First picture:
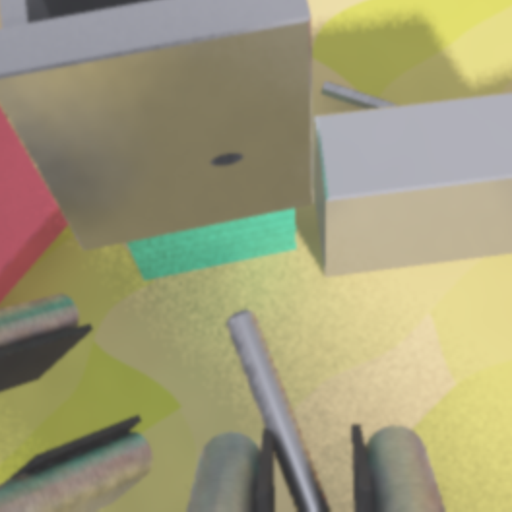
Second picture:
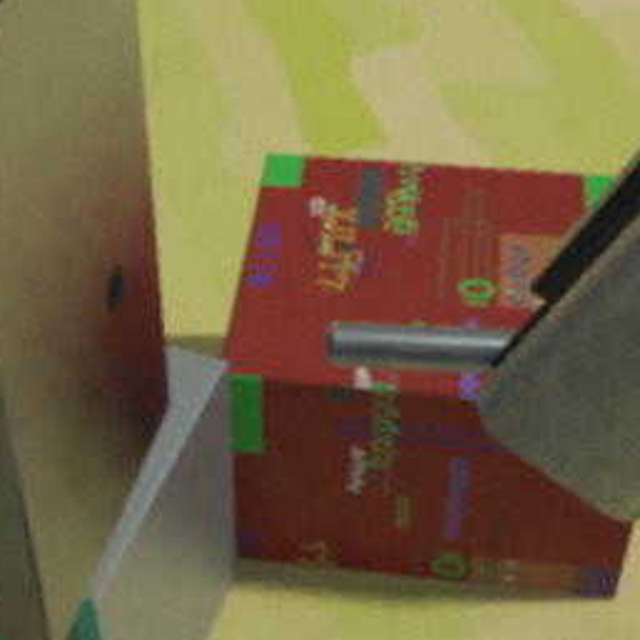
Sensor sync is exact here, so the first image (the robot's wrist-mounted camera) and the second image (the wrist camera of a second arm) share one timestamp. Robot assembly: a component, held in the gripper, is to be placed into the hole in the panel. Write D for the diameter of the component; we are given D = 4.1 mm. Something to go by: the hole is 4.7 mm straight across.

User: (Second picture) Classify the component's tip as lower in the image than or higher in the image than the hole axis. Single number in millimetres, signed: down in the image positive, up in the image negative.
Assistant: 1.5
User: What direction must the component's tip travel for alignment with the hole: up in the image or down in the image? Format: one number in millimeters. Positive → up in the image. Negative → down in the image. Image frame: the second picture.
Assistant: 1.5
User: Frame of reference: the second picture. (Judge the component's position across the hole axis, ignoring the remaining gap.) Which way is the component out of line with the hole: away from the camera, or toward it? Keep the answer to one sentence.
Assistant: It is out of line toward the camera.
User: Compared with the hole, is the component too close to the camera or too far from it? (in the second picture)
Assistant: Too close
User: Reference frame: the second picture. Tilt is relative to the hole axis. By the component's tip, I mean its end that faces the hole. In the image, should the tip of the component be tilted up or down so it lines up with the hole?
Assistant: up
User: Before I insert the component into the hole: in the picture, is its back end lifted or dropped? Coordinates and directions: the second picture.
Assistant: Lifted
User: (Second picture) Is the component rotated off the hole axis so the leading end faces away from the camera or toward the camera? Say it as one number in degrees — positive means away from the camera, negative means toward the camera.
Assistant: -7
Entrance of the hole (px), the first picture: (226, 159)
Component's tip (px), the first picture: (238, 314)
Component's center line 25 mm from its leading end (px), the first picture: (309, 500)
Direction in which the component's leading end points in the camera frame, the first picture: [-0.38, -0.82, 0.43]
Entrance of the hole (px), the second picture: (115, 289)
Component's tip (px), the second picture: (326, 343)
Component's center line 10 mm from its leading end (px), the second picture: (435, 348)
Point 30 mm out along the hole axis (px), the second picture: (421, 344)
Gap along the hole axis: 21.6 mm
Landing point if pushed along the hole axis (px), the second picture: (107, 303)
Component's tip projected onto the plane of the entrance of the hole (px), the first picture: (211, 162)
